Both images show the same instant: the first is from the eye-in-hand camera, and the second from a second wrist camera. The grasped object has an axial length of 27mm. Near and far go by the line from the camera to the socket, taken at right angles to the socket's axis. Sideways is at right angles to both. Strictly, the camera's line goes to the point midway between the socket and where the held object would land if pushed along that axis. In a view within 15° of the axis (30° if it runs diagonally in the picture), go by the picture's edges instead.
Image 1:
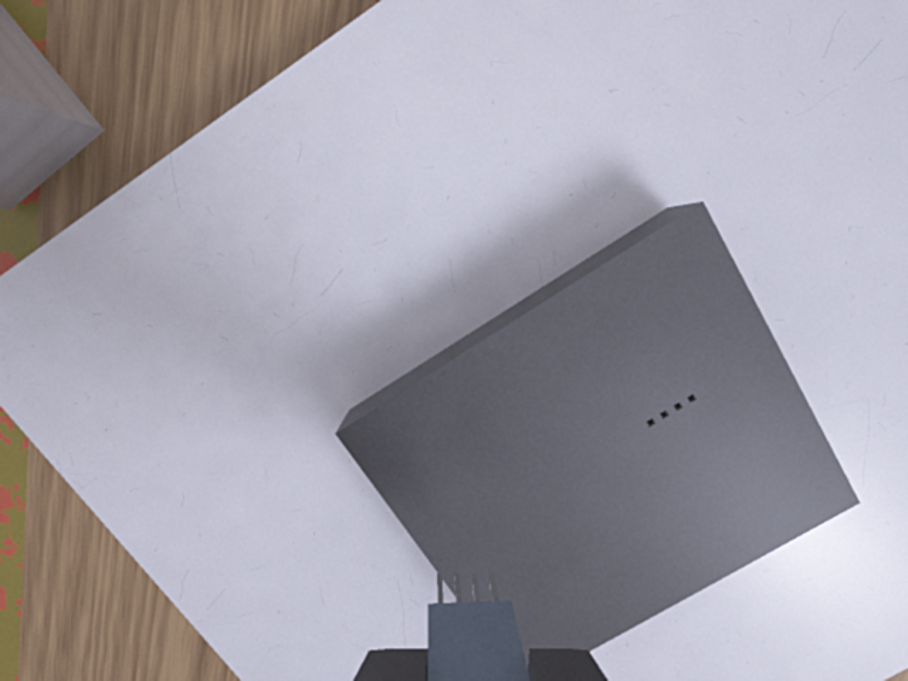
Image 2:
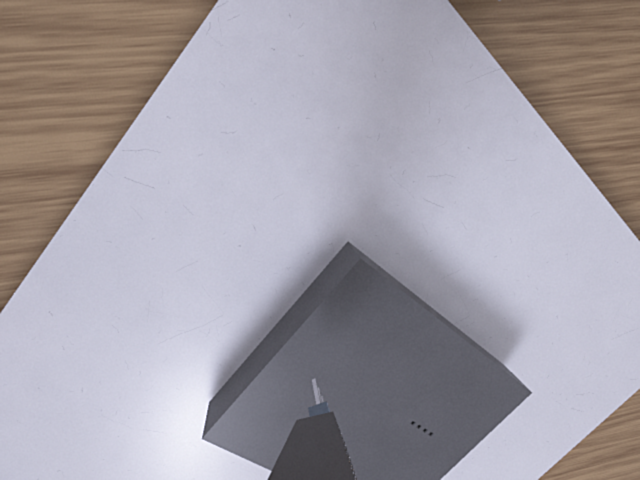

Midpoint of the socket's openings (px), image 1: (671, 410)
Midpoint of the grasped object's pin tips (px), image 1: (465, 574)
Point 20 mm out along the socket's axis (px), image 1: (744, 464)
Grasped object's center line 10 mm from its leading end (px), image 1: (471, 626)
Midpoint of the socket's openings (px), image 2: (422, 428)
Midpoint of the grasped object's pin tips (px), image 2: (319, 393)
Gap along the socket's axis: 11.2 mm
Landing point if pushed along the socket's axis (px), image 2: (312, 359)
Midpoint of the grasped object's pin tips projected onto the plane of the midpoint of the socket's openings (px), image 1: (462, 531)

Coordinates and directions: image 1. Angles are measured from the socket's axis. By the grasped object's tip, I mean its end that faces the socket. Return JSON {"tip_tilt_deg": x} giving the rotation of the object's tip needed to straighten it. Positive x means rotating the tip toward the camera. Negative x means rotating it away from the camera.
{"tip_tilt_deg": -1.6}

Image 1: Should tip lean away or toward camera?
away

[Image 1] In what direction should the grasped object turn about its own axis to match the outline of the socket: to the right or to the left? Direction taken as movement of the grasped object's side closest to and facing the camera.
Left

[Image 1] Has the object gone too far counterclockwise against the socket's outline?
No

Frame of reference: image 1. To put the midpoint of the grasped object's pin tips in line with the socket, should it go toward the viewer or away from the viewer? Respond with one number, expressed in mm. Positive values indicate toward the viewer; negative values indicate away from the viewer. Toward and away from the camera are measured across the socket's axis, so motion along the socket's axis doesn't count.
3.1

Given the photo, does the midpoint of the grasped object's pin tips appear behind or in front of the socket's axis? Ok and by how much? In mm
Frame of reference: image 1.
3.1 mm behind

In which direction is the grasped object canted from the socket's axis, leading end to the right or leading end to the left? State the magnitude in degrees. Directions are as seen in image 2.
0.7 degrees right
